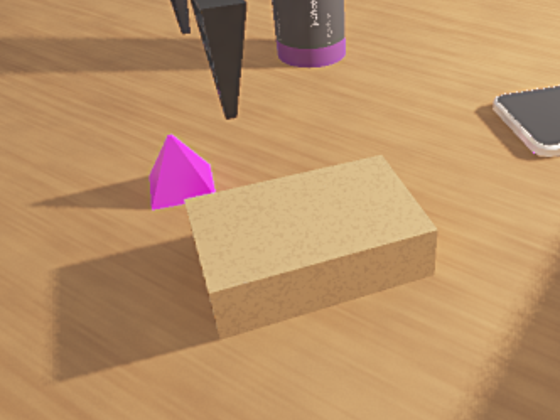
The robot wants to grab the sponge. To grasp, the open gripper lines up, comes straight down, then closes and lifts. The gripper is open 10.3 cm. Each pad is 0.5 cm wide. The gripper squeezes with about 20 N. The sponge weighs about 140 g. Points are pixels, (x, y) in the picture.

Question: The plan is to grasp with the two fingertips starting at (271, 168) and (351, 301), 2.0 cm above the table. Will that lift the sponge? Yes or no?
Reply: Yes
